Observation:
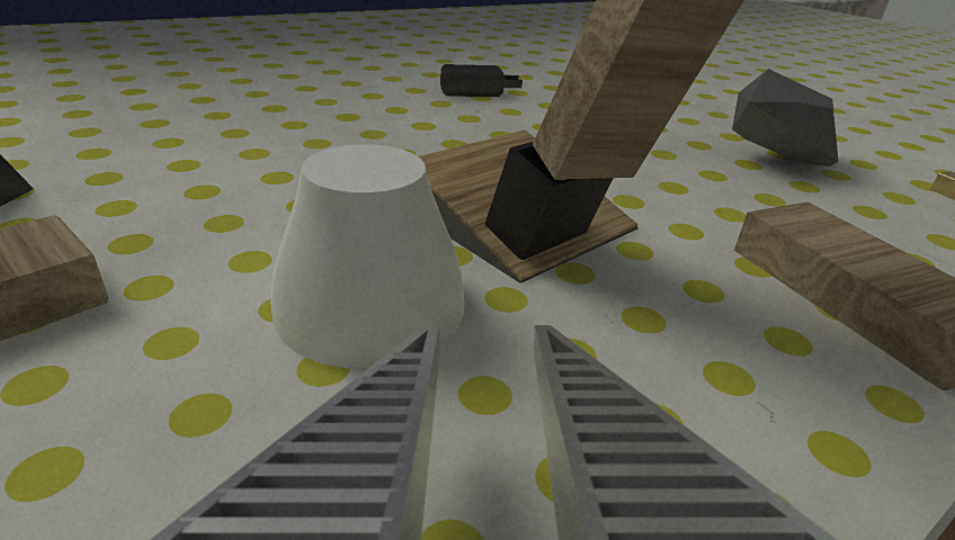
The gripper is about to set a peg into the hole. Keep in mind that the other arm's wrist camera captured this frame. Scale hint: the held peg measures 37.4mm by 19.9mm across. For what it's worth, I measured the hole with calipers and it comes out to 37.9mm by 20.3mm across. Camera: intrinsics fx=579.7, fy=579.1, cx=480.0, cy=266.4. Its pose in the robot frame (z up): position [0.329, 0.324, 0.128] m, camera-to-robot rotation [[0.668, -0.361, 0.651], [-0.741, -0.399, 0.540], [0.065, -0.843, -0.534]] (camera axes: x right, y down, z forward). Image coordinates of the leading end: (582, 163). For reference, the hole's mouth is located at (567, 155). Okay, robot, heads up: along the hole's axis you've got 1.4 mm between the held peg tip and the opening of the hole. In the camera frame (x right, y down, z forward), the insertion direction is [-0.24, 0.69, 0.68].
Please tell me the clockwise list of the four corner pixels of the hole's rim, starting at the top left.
(516, 150), (580, 133), (614, 160), (552, 181)
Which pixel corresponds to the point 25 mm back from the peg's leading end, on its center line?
(611, 109)
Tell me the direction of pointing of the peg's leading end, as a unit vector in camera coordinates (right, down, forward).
[-0.29, 0.65, 0.70]
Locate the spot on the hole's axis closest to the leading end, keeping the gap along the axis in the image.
(568, 152)
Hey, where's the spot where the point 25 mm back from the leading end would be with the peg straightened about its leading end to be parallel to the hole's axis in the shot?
(607, 107)
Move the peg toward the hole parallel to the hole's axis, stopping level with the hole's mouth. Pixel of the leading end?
(581, 166)
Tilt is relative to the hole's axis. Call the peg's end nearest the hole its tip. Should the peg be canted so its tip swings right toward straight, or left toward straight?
Right
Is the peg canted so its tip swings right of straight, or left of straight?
Left
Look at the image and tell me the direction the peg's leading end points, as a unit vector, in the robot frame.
[0.03, 0.33, -0.94]
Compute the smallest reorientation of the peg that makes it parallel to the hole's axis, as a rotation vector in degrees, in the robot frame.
[-4, 0, 0]
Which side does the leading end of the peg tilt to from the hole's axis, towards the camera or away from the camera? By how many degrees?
1° away
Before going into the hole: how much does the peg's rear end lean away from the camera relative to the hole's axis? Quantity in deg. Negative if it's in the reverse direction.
-1
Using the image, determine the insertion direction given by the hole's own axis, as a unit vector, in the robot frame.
[0.03, 0.27, -0.96]
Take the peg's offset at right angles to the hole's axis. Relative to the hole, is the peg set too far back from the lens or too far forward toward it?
Too far forward toward the lens, 4 mm.
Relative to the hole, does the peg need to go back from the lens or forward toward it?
Back from the lens, 4 mm.
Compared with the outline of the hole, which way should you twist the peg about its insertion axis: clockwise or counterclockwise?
Twist it counterclockwise.
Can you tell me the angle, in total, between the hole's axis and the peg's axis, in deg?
4
